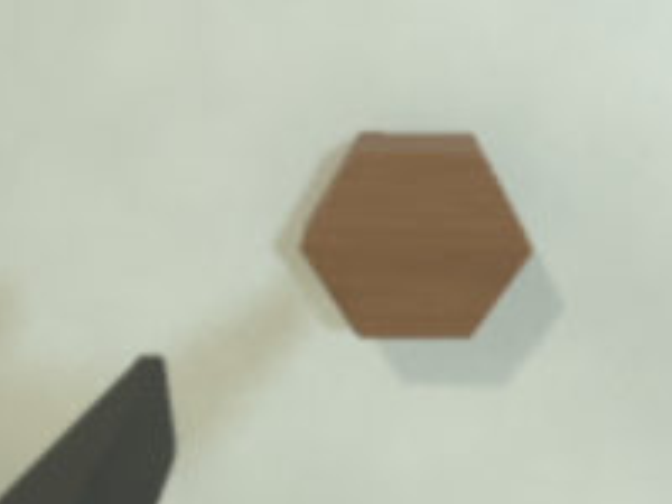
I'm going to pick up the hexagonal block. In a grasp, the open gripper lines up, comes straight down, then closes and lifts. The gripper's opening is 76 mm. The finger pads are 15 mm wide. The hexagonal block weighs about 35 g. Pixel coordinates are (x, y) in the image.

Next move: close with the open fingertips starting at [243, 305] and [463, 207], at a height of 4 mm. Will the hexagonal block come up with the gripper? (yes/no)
no
